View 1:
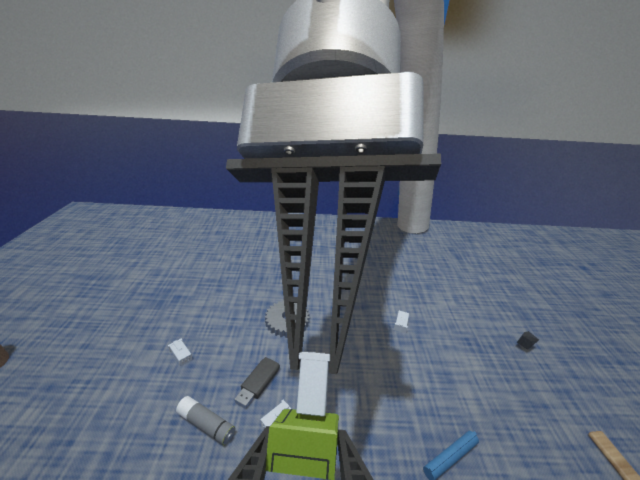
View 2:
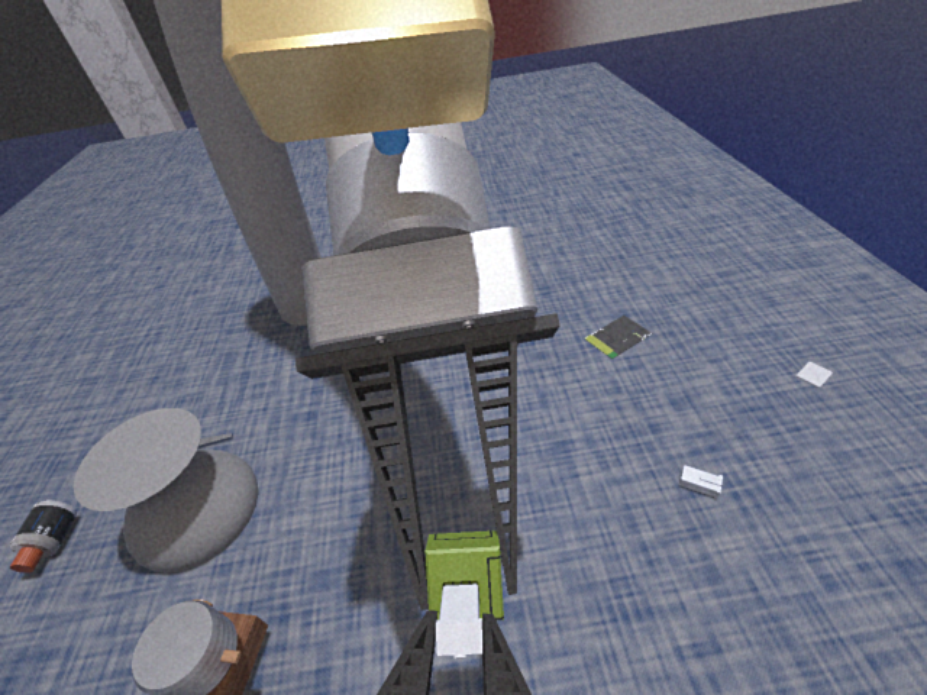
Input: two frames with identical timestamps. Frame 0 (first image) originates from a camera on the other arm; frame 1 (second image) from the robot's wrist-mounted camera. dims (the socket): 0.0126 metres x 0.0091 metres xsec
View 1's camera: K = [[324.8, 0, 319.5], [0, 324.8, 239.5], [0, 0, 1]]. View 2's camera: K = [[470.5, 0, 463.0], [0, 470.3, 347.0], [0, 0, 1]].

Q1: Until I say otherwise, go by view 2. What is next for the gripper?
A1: It's lined up and straight, so push it straight in.
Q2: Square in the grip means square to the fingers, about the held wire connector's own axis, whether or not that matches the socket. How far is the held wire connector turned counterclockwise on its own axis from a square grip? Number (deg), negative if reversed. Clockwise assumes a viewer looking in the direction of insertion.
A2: +6
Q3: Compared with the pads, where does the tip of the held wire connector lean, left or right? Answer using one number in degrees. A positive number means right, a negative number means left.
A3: 0
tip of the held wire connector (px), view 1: [311, 412]
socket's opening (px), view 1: [311, 417]
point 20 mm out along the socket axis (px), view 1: [314, 367]
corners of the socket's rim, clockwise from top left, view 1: [298, 412], [326, 415], [324, 421], [294, 418]
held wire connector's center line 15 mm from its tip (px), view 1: [314, 374]
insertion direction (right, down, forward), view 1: [-0.08, 0.97, -0.24]
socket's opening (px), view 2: [461, 594]
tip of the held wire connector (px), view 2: [461, 597]
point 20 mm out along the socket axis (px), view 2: [459, 627]
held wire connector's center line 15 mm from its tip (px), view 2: [460, 622]
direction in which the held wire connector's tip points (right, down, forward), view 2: [0.02, 0.02, 1.00]
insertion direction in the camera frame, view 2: [0.02, 0.02, 1.00]
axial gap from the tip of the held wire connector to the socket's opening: 1.8 mm
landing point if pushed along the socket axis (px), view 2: [461, 594]
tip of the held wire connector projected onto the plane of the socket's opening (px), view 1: [311, 416]
